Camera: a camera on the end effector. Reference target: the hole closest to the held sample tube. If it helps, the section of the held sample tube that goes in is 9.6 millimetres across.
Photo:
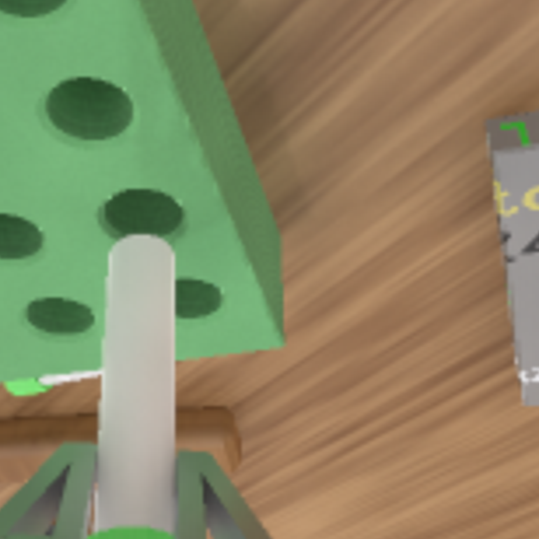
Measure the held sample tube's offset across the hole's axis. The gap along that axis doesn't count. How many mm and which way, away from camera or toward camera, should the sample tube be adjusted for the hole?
4.0 mm toward the camera.
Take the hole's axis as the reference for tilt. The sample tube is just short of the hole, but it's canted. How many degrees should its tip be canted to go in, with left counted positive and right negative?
-3°
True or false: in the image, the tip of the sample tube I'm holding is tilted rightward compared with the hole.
False
